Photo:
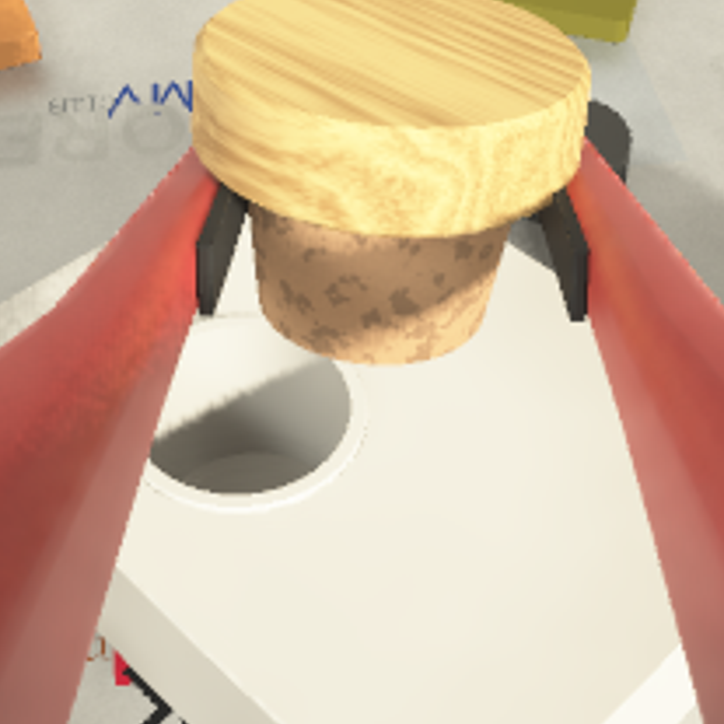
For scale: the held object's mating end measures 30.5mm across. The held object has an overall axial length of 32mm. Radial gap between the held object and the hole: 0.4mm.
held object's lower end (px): (371, 300)
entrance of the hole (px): (240, 406)
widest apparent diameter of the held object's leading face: 226 px
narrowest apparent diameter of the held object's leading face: 121 px
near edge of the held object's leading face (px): (383, 365)
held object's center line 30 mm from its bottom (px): (392, 64)
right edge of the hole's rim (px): (350, 401)
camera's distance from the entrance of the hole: 20.2 cm
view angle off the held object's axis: 57 deg
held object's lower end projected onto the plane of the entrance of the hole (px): (372, 481)
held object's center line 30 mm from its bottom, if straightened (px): (371, 98)
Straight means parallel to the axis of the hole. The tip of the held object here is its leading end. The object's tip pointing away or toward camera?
toward
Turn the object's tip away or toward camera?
away
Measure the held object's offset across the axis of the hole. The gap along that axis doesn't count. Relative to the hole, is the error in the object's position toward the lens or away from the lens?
Toward the lens
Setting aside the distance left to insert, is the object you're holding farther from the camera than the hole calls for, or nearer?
Nearer
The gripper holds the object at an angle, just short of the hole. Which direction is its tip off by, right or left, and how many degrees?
Left, 5 degrees
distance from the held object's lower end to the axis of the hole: 22.7 mm
